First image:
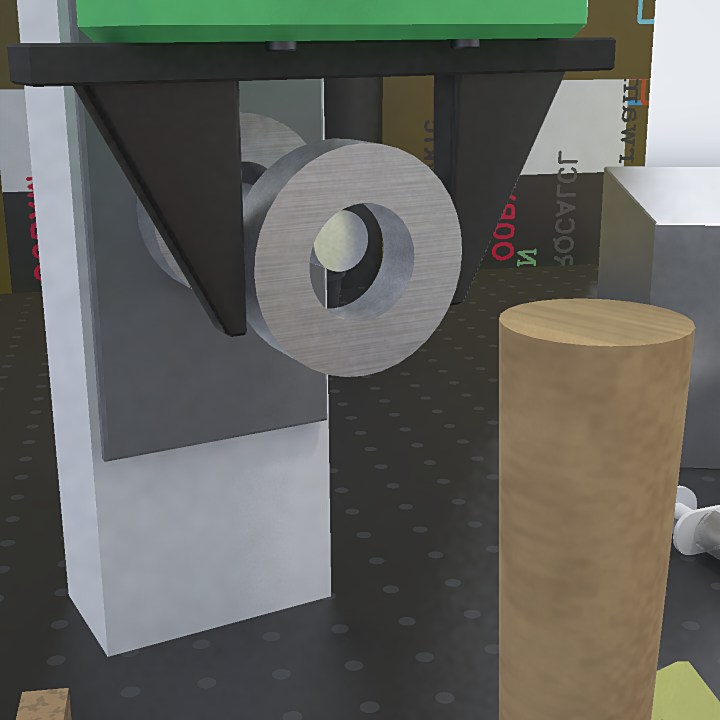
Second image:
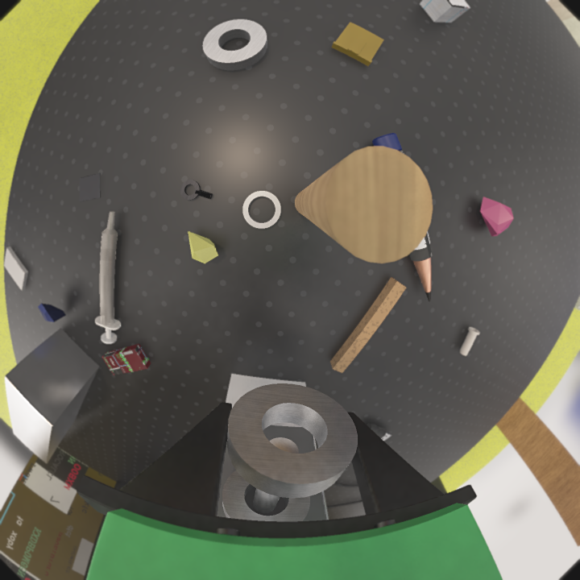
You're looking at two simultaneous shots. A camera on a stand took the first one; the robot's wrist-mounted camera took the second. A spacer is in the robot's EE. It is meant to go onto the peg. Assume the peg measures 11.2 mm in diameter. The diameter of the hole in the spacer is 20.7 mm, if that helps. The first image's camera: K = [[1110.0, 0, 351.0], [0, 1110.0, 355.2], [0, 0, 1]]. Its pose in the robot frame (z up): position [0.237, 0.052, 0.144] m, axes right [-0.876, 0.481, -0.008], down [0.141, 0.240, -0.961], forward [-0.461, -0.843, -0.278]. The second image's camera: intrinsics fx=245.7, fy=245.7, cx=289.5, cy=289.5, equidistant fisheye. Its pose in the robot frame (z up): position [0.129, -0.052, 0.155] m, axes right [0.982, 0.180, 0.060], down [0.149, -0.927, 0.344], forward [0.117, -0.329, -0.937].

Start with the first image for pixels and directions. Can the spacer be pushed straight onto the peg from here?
Yes. It's lined up and straight, so slide it straight on.
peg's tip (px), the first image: (341, 241)
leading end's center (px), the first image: (334, 252)
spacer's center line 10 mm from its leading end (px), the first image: (360, 261)
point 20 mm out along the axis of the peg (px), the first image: (397, 259)
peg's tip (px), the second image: (282, 450)
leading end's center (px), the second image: (288, 445)
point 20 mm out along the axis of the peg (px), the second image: (293, 413)
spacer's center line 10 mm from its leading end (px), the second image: (294, 428)
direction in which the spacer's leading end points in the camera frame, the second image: [-0.19, 0.92, 0.33]
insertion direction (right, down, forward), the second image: [-0.18, 0.93, 0.33]
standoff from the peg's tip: 0.0009 m
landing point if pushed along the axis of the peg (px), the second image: (287, 446)
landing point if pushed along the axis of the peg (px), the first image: (331, 251)

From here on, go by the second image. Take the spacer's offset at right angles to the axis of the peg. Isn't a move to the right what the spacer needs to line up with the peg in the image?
No

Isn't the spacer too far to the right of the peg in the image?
Yes
